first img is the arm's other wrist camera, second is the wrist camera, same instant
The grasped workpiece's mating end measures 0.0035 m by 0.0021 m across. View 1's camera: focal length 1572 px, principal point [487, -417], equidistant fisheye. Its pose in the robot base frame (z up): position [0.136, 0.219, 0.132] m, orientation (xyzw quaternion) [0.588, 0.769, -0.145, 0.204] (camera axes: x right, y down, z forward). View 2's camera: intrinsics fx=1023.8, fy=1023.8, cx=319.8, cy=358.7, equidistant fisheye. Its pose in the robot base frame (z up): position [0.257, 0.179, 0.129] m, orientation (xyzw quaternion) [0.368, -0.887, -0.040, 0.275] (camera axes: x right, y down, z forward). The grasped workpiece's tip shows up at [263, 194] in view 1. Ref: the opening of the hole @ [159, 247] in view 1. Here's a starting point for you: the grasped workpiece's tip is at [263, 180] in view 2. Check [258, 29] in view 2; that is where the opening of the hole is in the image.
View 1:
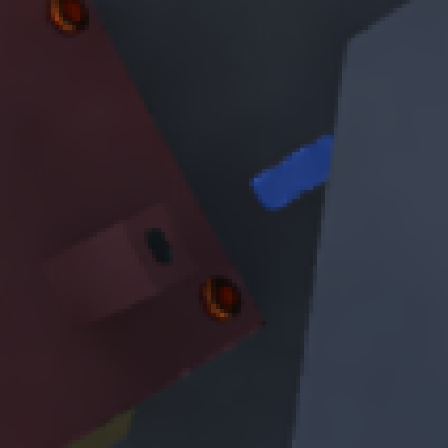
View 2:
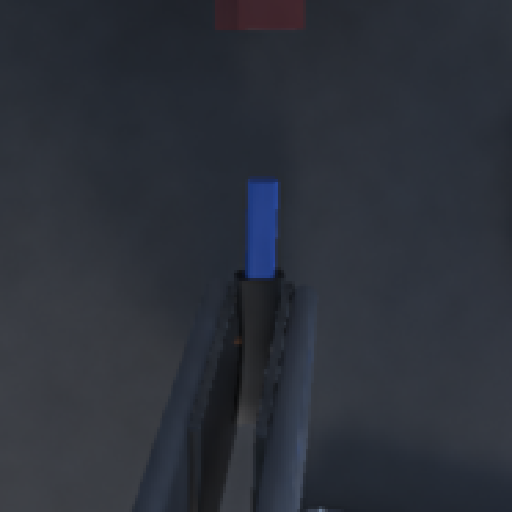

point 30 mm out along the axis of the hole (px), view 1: [364, 141]
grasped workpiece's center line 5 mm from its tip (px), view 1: [304, 170]
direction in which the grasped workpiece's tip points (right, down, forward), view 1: [-0.79, 0.59, 0.18]
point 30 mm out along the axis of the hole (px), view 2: [261, 288]
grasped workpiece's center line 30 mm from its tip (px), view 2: [255, 401]
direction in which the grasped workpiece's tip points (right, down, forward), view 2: [0.06, -0.86, -0.51]
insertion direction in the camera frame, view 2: [0.00, -0.95, -0.31]
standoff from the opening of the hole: 17.1 mm
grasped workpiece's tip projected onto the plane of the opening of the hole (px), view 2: [262, 29]
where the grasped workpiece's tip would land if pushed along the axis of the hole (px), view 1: [153, 250]

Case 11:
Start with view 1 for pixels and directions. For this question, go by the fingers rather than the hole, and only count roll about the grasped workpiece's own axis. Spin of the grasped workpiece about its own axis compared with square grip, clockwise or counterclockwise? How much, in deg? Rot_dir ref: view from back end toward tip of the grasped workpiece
Hard to tell from this view: probably between 24° clockwise and 15° counterclockwise. I'd look again from closer, or from another side.

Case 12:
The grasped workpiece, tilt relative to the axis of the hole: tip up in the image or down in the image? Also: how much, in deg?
down, 3°

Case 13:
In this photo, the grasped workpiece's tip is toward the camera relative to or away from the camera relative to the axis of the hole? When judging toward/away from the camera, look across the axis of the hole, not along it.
toward

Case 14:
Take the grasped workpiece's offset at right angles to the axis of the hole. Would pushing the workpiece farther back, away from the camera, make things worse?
No

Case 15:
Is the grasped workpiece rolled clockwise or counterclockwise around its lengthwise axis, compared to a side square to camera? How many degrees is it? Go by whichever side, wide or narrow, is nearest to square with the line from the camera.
Hard to tell from this view: somewhere between 22° clockwise and 17° counterclockwise. A closer look or another angle would help.

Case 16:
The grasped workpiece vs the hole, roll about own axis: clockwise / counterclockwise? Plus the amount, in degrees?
Unclear from this view: somewhere between 10° clockwise and 29° counterclockwise. A closer look or another angle would help.

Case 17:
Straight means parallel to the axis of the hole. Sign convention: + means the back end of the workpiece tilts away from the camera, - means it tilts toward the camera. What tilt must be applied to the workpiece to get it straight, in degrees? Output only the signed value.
-13

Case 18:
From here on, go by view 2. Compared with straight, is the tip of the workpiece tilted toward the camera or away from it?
The tip is tilted 13° toward the camera.

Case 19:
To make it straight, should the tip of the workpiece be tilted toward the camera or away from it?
The tip should be tilted 13° away from the camera.
